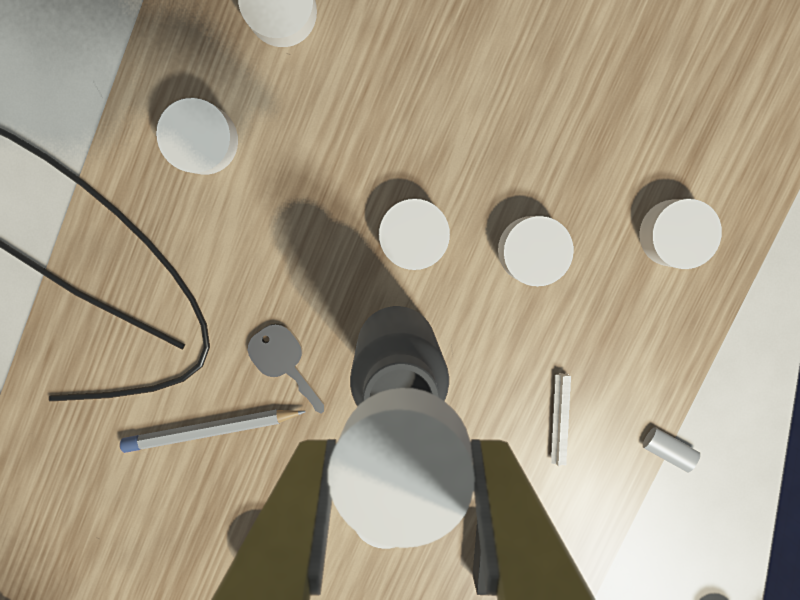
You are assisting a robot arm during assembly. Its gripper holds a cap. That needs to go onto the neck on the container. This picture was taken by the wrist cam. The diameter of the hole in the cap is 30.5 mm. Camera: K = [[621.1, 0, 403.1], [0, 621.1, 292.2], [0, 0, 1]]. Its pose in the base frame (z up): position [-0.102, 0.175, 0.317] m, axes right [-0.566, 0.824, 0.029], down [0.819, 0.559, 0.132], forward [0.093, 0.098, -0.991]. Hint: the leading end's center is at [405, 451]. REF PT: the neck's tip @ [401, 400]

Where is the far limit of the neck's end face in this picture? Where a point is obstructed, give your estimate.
[404, 436]

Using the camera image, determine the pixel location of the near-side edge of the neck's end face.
[398, 364]

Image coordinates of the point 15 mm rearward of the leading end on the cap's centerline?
[401, 477]

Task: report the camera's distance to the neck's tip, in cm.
23.2 cm

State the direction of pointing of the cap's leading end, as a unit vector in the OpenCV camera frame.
[0.06, -0.15, 0.99]

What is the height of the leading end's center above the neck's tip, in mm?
67.9 mm

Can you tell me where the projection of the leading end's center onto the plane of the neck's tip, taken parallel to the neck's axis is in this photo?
[399, 379]

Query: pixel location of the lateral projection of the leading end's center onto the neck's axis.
[407, 480]

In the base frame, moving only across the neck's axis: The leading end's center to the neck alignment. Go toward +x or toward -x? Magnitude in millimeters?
+x, 6.1 mm

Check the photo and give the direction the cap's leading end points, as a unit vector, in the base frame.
[-0.07, 0.06, -1.00]

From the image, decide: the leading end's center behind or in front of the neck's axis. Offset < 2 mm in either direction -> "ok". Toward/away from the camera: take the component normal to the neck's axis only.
In front

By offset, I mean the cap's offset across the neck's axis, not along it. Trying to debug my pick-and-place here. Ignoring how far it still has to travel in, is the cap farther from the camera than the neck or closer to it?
Closer

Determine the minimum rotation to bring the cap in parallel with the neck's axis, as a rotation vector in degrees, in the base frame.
[-4, -4, 0]

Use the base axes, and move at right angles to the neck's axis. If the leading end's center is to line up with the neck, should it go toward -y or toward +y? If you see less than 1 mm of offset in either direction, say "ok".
+y

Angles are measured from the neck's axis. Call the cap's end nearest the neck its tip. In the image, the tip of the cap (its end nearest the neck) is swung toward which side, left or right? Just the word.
right

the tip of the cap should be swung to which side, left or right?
left

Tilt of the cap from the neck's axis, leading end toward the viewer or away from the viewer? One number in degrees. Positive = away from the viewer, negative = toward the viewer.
-1
